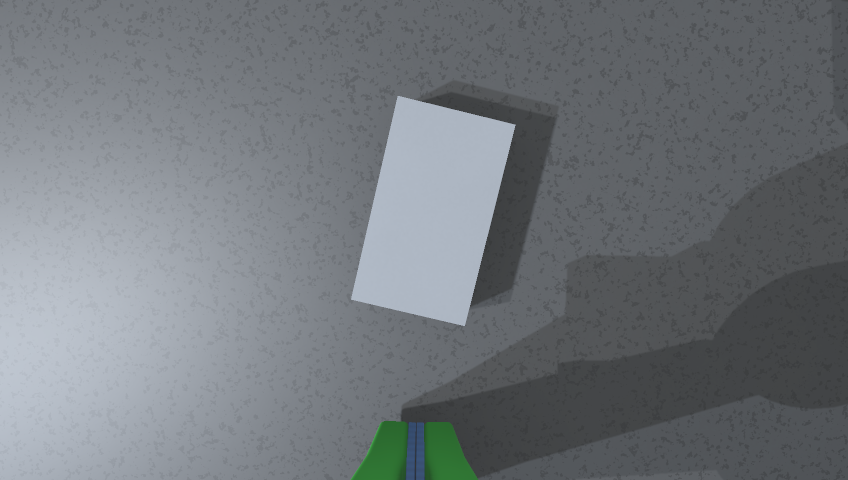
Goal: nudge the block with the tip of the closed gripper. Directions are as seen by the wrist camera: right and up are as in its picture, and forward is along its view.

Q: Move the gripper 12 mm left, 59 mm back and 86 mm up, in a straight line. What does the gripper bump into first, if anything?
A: Nothing

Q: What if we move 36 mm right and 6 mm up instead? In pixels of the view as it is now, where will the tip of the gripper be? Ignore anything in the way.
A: (548, 441)

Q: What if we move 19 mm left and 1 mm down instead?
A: (346, 468)
